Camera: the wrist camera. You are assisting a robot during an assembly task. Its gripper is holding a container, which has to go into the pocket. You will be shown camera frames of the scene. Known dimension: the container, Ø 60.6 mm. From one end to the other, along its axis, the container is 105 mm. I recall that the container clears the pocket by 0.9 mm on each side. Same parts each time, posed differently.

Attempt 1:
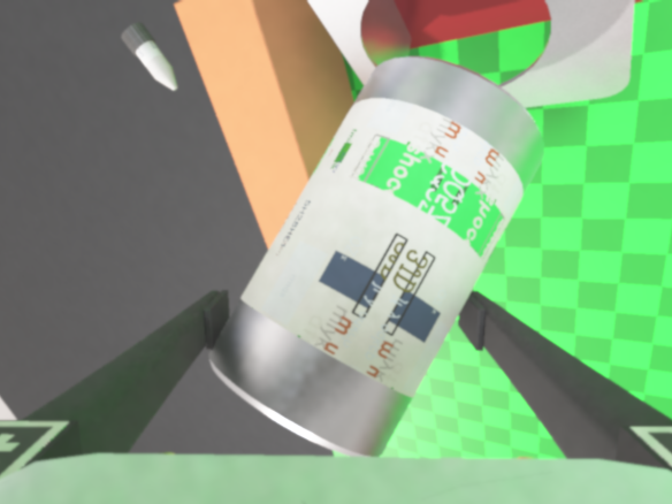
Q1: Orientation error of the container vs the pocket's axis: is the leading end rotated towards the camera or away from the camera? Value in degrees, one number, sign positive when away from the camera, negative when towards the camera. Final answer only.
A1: -5

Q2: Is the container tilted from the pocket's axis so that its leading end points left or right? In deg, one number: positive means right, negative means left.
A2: +20
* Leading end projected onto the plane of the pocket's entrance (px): (465, 40)
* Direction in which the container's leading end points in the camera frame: [0.49, -0.87, 0.07]

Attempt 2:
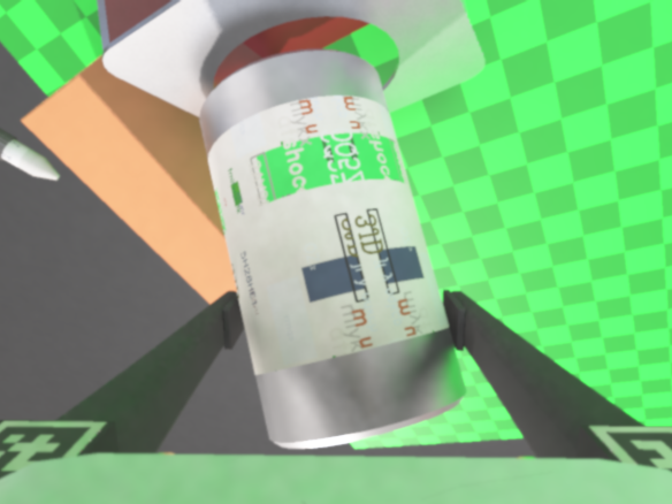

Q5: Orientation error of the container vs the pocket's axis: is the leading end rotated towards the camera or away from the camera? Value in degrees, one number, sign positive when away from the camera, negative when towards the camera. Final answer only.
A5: -1

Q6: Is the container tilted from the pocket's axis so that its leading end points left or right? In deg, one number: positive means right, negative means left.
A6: -3
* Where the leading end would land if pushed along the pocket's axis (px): (286, 86)
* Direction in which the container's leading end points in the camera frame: [-0.24, -0.96, 0.14]

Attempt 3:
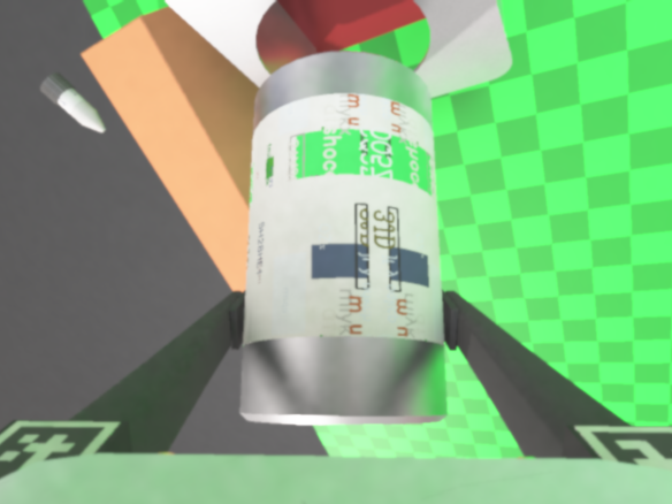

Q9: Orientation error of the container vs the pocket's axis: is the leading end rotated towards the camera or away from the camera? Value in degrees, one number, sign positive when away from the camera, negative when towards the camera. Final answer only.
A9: 0

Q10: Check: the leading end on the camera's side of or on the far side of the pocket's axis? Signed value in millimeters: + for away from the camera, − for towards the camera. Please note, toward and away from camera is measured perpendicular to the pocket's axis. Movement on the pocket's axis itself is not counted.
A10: 0.0

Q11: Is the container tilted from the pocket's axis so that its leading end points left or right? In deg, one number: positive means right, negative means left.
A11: 0
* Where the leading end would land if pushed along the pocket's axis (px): (342, 49)
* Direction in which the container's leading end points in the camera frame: [0.01, -0.97, 0.25]

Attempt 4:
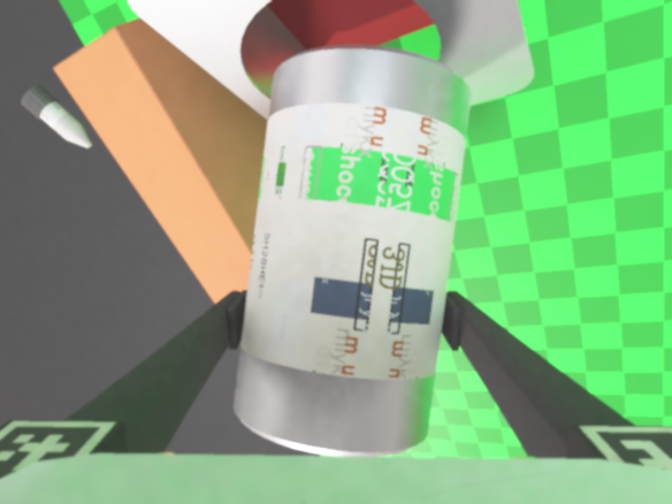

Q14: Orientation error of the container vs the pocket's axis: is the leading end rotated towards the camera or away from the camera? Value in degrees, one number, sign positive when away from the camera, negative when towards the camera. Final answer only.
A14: -15

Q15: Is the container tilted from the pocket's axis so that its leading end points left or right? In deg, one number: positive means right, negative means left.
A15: +8
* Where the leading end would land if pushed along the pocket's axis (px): (370, 61)
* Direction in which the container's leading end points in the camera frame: [0.12, -0.99, -0.02]

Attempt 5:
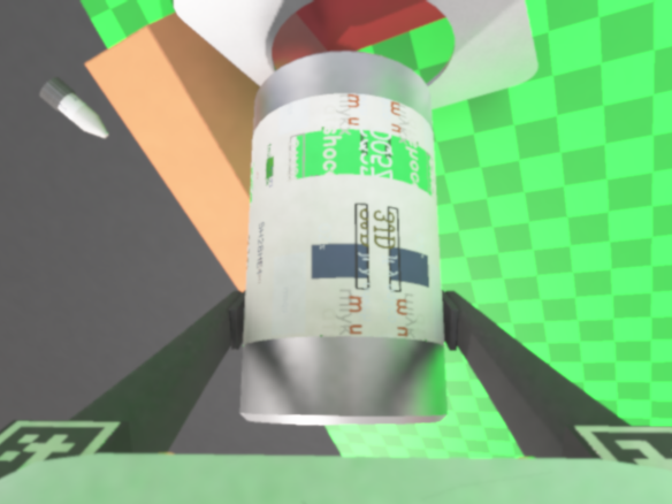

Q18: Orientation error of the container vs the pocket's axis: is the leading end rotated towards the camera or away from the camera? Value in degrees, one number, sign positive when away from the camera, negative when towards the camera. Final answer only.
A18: +2

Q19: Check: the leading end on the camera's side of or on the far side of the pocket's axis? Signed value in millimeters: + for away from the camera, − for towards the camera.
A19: +4.6

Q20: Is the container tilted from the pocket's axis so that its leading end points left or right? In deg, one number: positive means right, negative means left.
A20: +1
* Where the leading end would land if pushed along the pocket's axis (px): (341, 68)
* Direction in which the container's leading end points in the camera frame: [0.01, -0.97, 0.25]

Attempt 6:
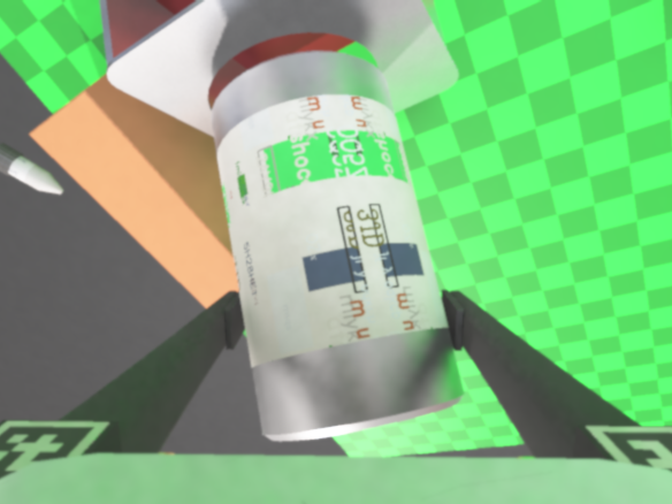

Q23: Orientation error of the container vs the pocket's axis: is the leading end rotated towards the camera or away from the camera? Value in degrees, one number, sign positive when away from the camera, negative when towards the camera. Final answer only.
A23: 0

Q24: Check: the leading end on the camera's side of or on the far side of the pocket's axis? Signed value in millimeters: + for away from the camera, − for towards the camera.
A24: -8.6

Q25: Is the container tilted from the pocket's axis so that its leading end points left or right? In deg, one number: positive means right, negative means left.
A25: 0
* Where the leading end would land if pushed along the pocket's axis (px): (294, 79)
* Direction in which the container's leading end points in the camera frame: [-0.19, -0.96, 0.20]

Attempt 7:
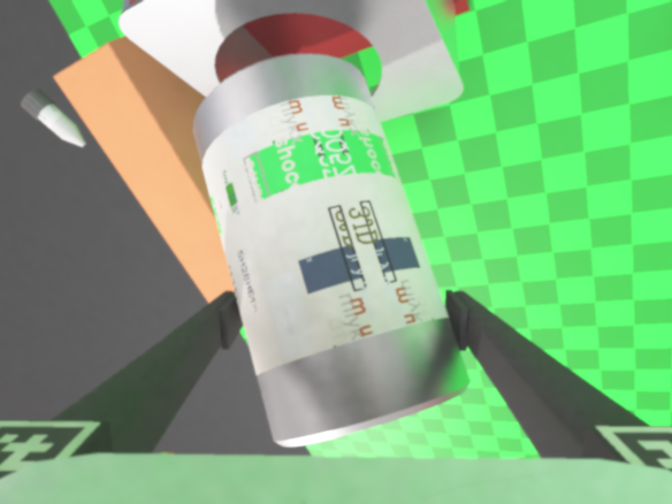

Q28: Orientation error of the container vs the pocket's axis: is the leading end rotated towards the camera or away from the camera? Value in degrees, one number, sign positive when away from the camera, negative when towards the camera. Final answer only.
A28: 0

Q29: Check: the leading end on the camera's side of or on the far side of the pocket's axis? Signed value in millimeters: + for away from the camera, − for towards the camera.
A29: -10.7

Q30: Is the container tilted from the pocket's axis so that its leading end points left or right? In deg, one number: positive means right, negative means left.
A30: -17
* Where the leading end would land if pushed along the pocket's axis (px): (282, 56)
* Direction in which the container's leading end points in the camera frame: [-0.28, -0.94, 0.20]

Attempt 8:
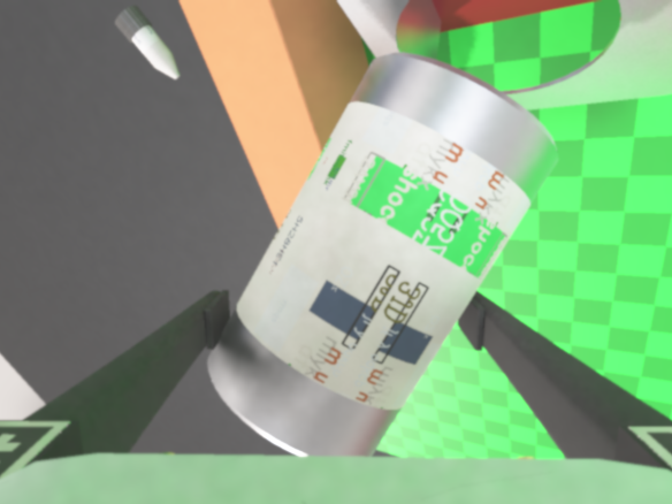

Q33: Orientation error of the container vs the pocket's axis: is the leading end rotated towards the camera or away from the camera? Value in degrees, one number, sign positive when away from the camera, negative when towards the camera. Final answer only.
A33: -10

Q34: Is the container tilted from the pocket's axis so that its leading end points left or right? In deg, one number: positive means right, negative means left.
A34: +25
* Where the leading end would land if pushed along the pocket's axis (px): (472, 36)
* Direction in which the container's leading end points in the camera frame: [0.50, -0.86, -0.14]
